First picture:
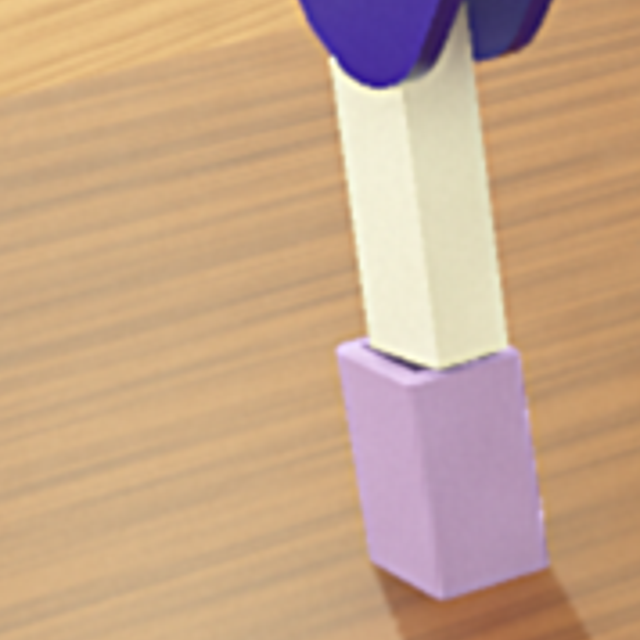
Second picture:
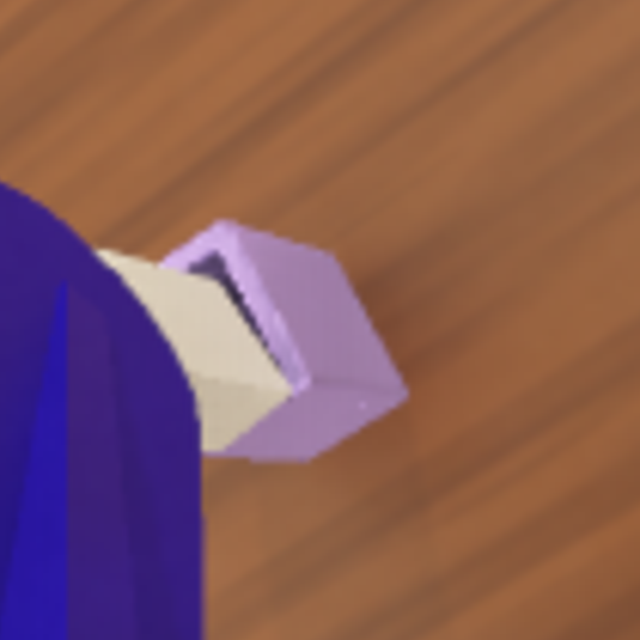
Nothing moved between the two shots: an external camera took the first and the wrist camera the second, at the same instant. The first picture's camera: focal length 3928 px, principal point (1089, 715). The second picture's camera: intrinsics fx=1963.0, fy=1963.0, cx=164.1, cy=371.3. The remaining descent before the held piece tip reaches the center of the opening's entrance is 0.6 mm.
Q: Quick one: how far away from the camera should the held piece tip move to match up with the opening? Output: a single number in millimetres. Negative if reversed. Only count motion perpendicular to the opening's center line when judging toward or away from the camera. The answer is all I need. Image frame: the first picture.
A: 2.1
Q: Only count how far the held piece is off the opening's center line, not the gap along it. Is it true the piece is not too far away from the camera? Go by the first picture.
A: Yes
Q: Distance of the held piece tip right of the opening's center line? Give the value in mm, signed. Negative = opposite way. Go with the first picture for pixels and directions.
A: 1.0
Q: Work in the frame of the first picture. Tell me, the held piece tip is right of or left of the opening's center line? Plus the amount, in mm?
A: Right, 1.0 mm
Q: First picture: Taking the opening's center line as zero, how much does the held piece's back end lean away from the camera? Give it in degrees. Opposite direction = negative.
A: 0.4
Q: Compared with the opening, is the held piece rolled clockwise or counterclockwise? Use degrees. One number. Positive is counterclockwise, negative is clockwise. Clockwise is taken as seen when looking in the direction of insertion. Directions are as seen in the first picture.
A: 7.1
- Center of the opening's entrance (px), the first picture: (426, 347)
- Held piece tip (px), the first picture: (439, 347)
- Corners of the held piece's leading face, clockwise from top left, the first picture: (371, 346), (439, 325), (507, 347), (438, 369)
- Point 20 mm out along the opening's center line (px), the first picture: (390, 108)
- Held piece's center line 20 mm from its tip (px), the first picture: (407, 105)
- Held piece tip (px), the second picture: (218, 366)
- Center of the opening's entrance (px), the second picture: (207, 337)
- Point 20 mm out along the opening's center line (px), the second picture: (59, 310)
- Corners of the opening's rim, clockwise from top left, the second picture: (136, 303), (215, 249), (280, 373), (198, 425)
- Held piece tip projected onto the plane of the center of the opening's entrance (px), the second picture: (222, 366)
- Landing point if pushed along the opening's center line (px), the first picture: (440, 353)
